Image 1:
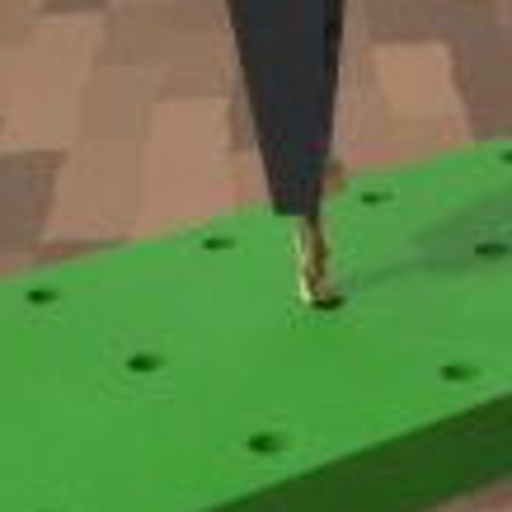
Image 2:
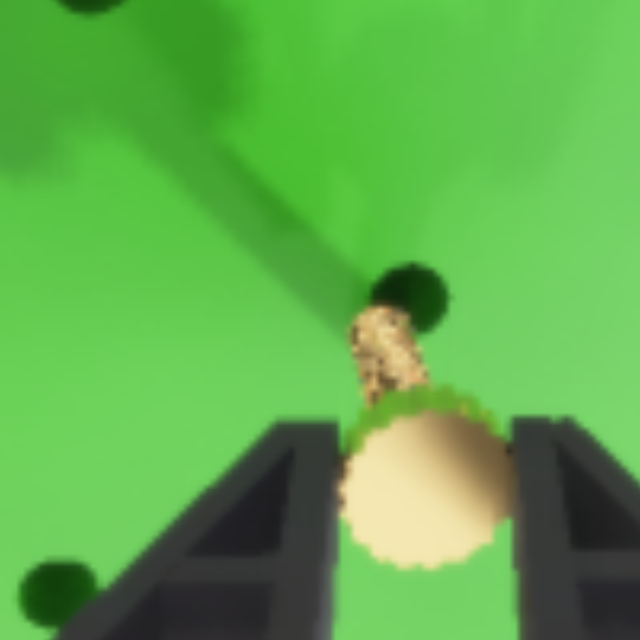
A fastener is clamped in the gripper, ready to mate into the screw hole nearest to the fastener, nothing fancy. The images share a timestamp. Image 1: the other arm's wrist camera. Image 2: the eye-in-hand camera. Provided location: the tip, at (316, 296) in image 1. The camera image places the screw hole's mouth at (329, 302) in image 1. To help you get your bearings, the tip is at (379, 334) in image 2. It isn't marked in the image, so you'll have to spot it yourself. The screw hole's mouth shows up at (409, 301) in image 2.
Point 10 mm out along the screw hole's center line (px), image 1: (325, 232)
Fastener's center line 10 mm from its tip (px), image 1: (311, 226)
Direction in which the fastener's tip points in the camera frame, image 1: [0.03, 0.84, 0.54]
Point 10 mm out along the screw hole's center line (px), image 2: (437, 379)
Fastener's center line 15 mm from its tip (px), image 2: (420, 460)
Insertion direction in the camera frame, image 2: [-0.20, -0.30, 0.93]
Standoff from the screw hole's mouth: 0 mm
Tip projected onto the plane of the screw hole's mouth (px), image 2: (378, 333)
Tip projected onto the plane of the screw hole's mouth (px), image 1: (316, 297)

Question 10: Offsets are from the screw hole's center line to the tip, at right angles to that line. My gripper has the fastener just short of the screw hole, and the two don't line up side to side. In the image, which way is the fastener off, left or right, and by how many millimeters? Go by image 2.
Left, 2 mm

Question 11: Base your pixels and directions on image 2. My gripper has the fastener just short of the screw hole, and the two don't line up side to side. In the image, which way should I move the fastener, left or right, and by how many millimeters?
Right, 2 mm

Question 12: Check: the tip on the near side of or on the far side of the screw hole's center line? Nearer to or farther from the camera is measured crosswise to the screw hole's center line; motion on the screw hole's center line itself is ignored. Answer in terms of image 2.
Far side

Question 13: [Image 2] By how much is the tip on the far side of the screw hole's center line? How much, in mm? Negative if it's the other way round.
+1
